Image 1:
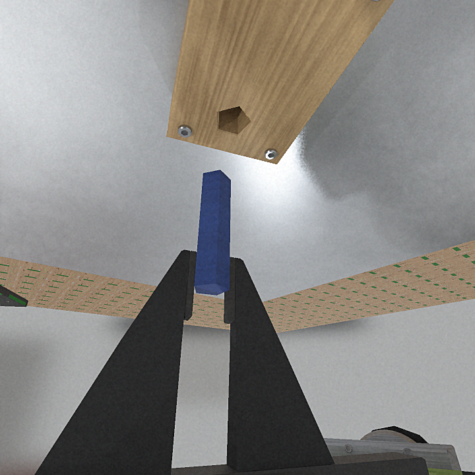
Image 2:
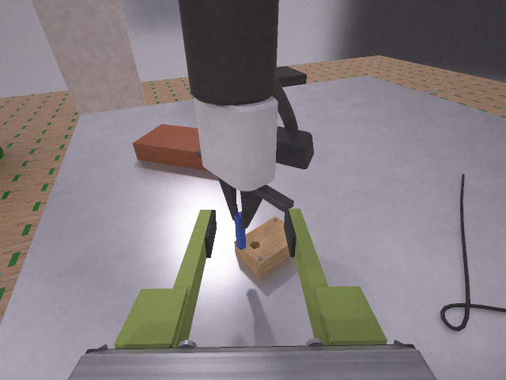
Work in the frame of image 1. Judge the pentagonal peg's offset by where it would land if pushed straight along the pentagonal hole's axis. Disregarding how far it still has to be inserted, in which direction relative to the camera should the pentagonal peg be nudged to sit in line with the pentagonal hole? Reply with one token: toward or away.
toward

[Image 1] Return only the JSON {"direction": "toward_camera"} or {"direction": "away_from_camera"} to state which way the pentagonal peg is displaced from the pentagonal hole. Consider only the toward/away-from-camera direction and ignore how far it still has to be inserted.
{"direction": "away_from_camera"}

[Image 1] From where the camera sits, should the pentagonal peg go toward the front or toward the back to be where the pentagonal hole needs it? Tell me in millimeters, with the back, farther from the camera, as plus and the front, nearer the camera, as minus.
-16.8 mm

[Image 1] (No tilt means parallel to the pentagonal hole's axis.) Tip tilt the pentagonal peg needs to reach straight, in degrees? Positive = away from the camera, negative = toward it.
-3°

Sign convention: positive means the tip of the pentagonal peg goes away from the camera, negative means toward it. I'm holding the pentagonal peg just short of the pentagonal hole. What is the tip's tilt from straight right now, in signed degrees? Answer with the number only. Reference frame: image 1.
3

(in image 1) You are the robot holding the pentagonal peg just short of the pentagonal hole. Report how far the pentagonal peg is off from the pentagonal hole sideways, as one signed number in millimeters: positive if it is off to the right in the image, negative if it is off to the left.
-5.6 mm
